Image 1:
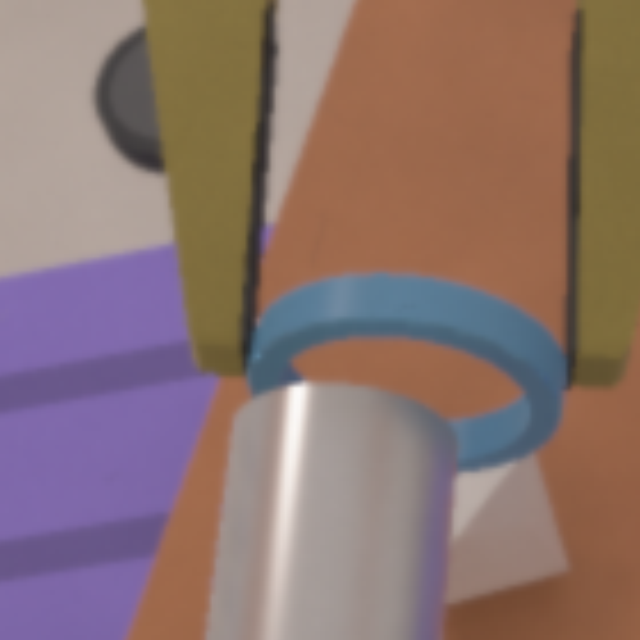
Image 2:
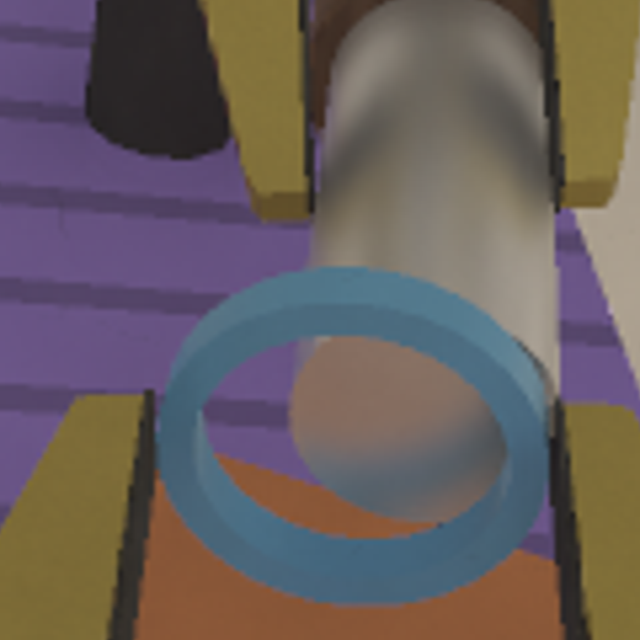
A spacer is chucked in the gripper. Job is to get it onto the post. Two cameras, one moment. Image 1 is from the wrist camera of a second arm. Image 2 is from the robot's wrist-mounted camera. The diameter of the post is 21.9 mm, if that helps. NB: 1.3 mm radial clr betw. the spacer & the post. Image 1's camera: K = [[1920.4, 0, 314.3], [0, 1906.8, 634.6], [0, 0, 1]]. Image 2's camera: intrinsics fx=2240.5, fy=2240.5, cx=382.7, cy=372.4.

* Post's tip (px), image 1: (345,437)
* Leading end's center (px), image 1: (403,403)
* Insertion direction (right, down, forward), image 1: [-0.10, 0.93, -0.35]
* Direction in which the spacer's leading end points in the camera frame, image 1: [-0.14, 0.92, -0.36]
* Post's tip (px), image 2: (425,419)
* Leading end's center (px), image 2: (357,423)
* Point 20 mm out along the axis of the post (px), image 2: (417,588)
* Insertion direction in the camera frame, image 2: [0.04, -0.60, 0.80]
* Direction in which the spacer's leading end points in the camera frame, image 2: [0.09, -0.61, 0.79]
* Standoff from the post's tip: 3.2 mm
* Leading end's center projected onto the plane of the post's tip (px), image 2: (359,398)
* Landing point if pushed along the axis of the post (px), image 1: (400,432)
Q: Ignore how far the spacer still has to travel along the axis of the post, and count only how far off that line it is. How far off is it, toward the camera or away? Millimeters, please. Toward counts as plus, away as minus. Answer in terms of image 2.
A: +1.7 mm
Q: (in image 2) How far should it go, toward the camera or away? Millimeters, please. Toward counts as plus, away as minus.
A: -1.7 mm
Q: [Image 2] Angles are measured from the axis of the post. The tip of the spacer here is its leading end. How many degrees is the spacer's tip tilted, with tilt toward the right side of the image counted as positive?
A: 3°
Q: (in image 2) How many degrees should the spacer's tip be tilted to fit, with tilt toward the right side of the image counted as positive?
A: -3°
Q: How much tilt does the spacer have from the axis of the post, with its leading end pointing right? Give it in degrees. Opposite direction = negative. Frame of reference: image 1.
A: -3
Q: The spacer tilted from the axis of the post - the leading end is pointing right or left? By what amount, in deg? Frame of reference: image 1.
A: Left, 3°
